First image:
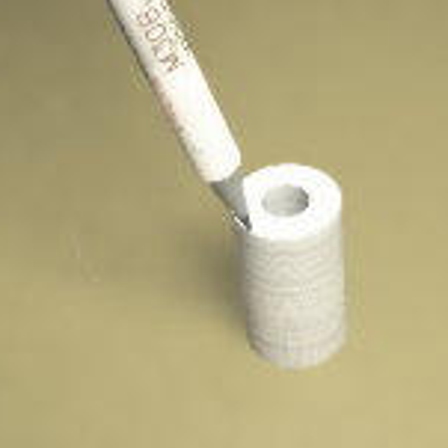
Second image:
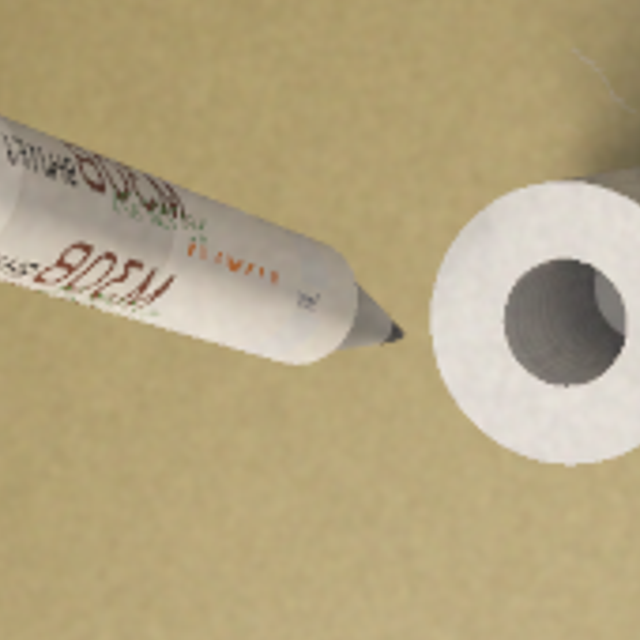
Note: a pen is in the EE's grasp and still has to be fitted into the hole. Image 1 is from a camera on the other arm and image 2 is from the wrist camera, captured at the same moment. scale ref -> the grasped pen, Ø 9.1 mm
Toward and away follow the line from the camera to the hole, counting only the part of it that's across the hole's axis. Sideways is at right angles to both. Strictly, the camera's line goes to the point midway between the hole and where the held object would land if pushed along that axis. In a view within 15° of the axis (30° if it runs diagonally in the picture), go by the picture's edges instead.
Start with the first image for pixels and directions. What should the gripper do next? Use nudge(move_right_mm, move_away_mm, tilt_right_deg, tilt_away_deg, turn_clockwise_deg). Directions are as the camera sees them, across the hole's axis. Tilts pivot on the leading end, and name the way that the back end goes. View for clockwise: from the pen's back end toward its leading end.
nudge(7.5, 10.5, 16, -2, 0)
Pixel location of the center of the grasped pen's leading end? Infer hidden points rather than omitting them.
[250, 229]
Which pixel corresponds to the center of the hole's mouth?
[285, 200]
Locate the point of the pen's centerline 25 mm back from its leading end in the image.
[202, 133]
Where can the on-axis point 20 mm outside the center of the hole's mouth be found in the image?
[279, 123]
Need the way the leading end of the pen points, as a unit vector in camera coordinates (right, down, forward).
[0.35, 0.74, 0.58]
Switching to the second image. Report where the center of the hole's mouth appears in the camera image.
[565, 322]
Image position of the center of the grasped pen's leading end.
[399, 335]
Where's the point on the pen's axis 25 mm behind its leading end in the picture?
[251, 284]
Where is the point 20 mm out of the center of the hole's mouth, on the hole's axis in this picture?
[503, 348]
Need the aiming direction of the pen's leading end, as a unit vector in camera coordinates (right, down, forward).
[0.40, 0.30, 0.87]
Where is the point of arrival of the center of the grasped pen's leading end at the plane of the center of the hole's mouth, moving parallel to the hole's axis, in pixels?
[409, 331]
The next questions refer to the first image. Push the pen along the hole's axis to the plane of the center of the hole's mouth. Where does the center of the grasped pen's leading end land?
[251, 240]
